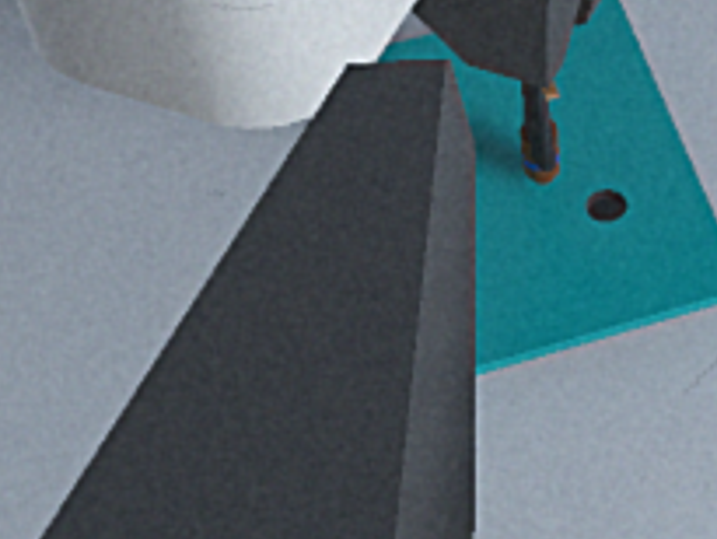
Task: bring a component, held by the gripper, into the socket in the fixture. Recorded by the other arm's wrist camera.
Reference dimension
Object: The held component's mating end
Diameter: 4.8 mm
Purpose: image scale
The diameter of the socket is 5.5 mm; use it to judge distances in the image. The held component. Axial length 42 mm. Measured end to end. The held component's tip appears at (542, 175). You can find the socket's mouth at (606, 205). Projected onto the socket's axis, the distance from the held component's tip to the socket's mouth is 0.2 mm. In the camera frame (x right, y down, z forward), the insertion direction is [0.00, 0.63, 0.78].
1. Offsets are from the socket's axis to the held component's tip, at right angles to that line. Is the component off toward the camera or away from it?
away

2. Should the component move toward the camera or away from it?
toward

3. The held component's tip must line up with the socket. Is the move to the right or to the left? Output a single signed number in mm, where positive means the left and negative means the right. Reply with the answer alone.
-7.9

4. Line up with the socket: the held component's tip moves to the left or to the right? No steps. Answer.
Right
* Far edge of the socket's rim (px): (604, 189)
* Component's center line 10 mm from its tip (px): (537, 125)
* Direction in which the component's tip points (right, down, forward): [-0.02, 0.64, 0.77]
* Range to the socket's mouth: 27.7 cm
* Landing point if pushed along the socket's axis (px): (542, 176)
